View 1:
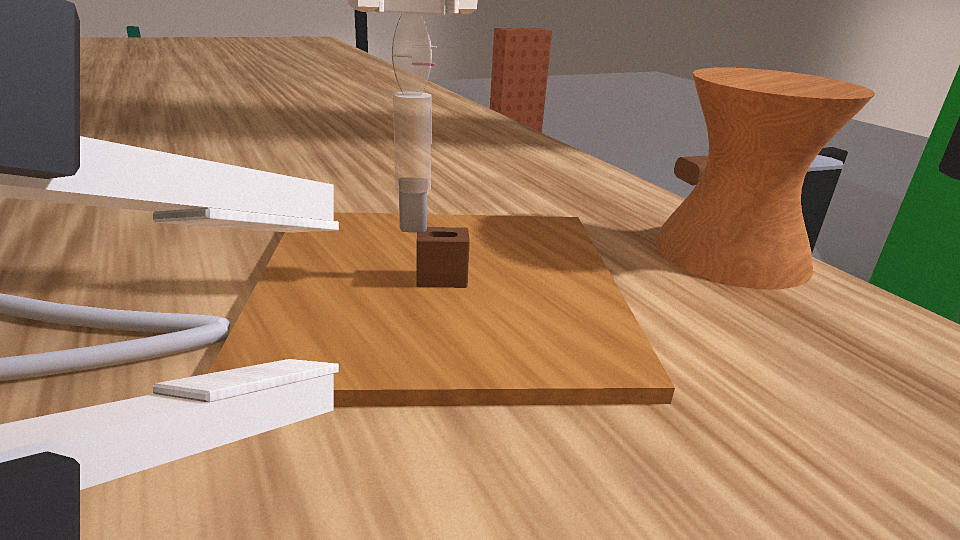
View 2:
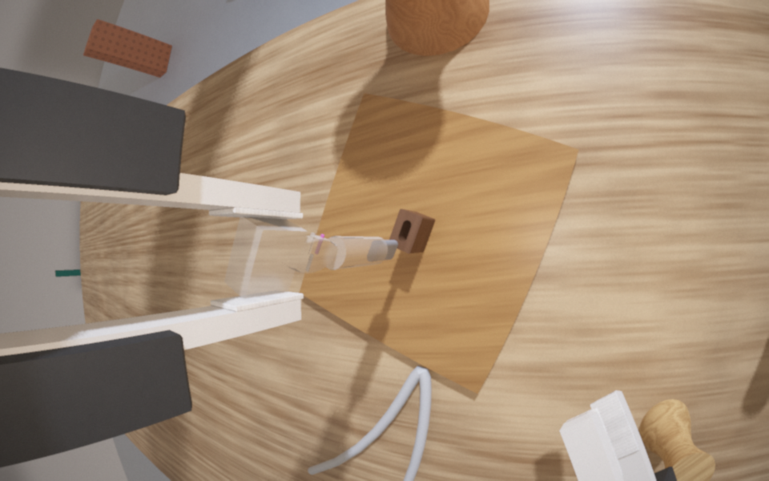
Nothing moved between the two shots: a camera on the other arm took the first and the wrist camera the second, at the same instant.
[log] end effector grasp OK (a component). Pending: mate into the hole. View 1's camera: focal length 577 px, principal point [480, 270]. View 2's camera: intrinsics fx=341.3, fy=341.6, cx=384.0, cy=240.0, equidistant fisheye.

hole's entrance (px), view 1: [443, 234]
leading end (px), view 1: [413, 230]
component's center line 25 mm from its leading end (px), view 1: [412, 159]
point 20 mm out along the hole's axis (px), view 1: [444, 177]
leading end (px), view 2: [392, 249]
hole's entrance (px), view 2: [404, 230]
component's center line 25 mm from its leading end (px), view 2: [364, 251]
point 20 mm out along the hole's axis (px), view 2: [384, 229]
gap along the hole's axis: 0 mm
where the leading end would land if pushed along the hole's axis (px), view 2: [393, 249]
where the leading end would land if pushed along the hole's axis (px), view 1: [413, 230]
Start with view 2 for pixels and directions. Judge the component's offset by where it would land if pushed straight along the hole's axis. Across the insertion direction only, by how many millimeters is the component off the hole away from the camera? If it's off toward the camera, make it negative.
+6 mm
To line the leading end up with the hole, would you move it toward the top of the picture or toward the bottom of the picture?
up
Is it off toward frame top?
No
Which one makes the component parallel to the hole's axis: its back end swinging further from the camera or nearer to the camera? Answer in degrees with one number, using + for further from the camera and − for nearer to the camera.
0
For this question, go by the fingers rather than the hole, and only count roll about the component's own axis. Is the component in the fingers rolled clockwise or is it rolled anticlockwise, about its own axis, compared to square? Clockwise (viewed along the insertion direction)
clockwise
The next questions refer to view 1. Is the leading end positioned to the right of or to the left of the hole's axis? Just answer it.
left
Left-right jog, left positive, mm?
-10 mm
